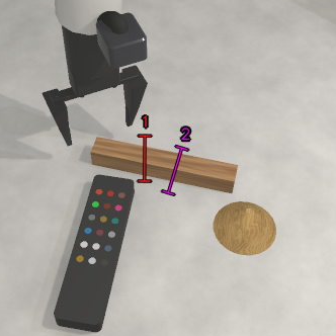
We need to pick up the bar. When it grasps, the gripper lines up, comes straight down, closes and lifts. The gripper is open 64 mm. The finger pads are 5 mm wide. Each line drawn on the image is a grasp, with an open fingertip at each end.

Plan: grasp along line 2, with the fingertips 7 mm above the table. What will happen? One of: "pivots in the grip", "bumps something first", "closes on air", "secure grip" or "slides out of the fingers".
secure grip
